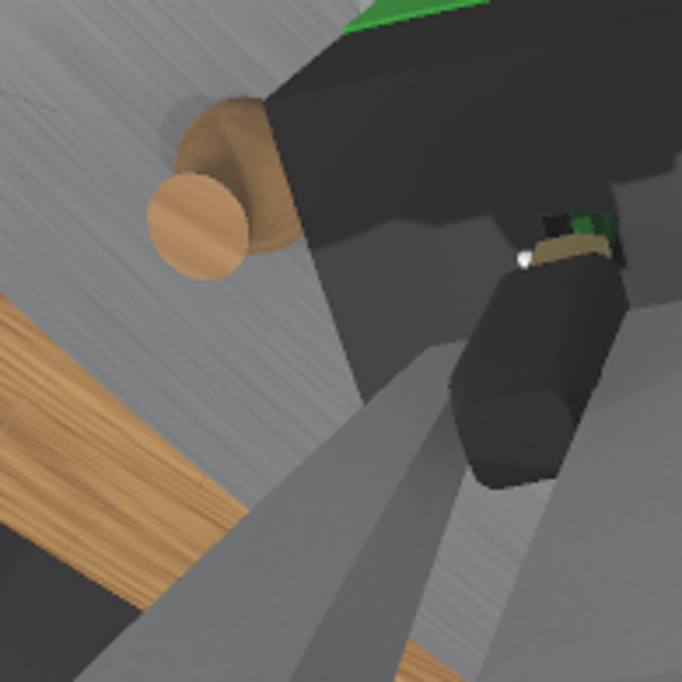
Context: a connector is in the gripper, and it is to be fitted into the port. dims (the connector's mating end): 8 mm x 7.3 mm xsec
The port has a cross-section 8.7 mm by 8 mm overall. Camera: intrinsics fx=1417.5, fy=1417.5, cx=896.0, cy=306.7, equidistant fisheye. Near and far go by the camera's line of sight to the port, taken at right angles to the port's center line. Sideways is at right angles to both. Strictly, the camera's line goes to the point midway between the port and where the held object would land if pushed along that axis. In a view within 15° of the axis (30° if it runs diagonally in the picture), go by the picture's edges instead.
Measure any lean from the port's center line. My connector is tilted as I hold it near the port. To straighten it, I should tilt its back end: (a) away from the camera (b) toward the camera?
a
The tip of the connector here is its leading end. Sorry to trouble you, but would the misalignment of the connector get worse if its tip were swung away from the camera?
Yes
